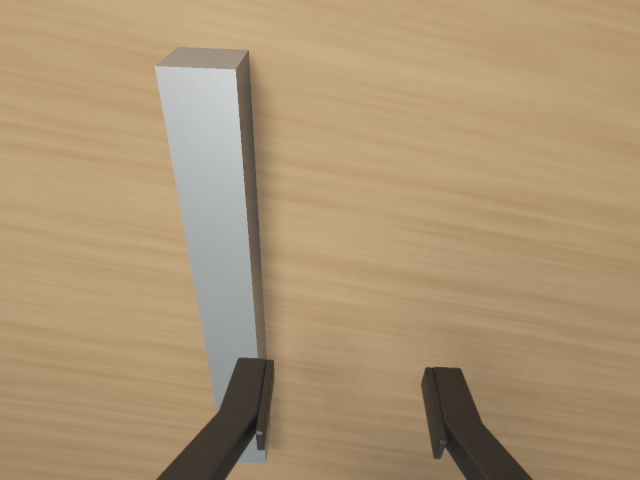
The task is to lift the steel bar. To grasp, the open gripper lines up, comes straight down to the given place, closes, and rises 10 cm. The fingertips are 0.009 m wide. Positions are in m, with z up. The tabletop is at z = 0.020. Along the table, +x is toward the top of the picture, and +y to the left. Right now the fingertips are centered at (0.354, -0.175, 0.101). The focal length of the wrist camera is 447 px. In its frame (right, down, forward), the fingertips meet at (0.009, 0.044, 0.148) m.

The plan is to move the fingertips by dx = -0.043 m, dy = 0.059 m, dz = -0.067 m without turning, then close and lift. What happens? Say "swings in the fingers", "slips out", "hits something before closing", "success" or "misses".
success
